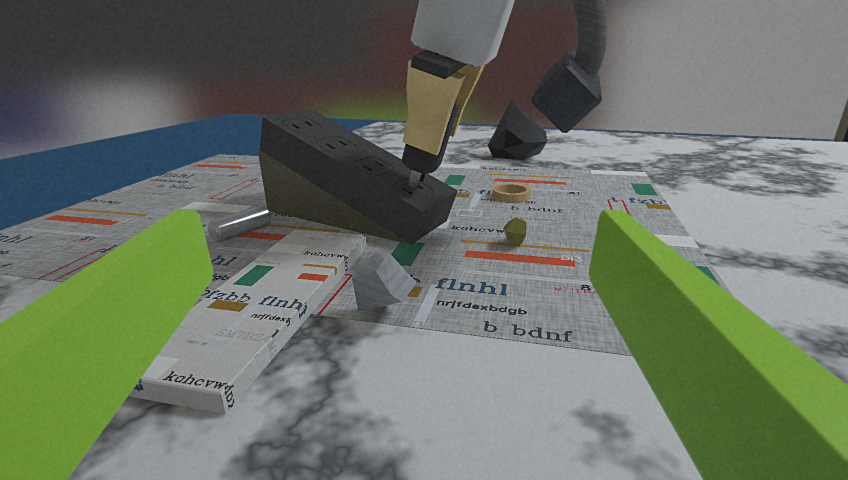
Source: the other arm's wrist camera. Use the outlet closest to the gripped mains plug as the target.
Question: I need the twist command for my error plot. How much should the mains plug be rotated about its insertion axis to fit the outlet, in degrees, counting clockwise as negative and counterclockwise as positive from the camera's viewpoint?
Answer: -14.0°

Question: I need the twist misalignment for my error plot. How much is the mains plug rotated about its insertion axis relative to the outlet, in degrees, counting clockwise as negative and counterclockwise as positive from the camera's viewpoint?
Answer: 14.0°

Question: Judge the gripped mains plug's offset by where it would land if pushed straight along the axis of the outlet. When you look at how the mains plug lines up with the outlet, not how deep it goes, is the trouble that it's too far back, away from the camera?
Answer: Yes

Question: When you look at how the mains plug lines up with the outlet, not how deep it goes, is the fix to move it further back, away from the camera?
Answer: No

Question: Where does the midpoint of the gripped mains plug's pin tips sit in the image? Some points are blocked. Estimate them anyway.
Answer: (415, 183)

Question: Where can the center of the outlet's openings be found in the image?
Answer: (412, 188)

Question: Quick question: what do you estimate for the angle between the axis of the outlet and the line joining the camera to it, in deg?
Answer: 62.8°

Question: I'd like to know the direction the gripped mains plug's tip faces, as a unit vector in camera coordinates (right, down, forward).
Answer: [-0.25, 0.79, 0.56]

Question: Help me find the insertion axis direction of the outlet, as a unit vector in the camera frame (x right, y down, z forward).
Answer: [-0.27, 0.79, 0.54]

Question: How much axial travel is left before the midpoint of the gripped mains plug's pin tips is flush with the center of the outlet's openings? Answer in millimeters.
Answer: 2.4 mm

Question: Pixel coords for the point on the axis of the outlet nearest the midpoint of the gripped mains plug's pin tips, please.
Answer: (413, 185)

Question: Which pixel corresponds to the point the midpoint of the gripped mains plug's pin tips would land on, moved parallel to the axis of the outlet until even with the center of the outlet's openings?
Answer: (414, 186)
